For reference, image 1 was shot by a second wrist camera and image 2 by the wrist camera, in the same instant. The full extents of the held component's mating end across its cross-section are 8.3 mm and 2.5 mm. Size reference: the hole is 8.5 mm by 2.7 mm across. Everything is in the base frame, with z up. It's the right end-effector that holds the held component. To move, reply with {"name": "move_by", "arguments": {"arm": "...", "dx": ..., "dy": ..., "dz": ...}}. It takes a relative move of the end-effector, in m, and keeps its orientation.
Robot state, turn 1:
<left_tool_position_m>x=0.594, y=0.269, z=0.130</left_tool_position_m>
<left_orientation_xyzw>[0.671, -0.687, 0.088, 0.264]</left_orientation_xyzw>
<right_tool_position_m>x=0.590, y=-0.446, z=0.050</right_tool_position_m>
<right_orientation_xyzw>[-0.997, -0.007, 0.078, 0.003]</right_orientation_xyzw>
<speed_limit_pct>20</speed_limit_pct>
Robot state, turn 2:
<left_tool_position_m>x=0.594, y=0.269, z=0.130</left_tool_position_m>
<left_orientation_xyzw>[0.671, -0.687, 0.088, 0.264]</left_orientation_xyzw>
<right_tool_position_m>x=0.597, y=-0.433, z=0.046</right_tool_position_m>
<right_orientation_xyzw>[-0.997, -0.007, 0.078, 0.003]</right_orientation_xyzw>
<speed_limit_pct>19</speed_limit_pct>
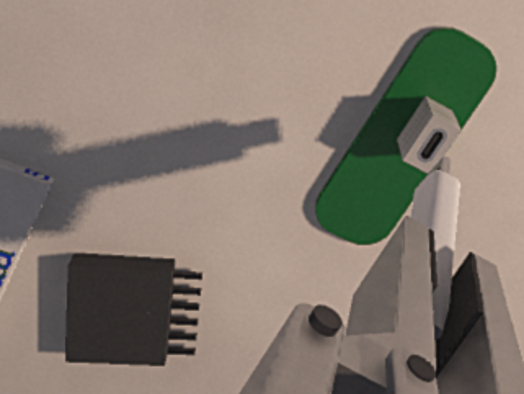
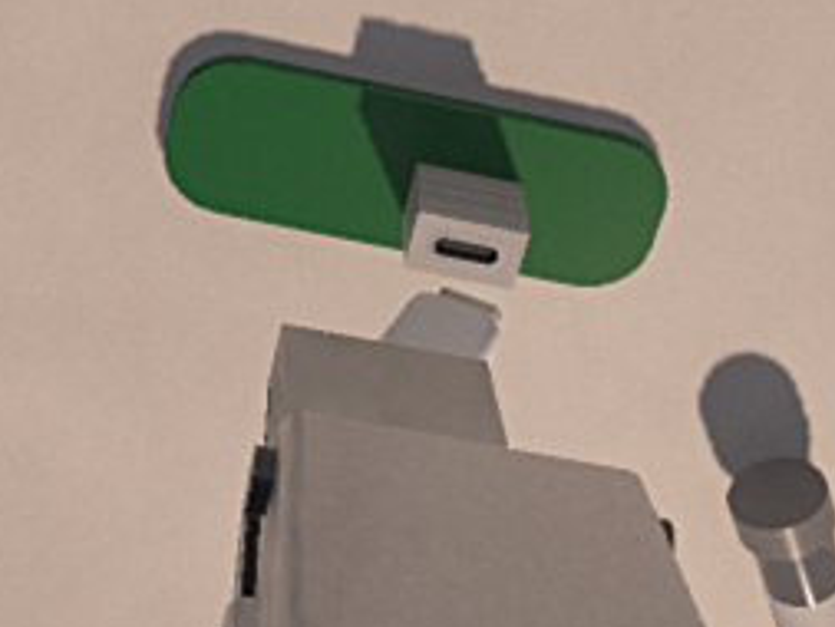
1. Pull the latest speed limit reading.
19%
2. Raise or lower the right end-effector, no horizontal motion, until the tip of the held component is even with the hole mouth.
{"name": "move_by", "arguments": {"arm": "right", "dx": 0.000, "dy": 0.000, "dz": -0.012}}
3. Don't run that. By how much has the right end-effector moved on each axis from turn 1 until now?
x=0.007, y=0.013, z=-0.004
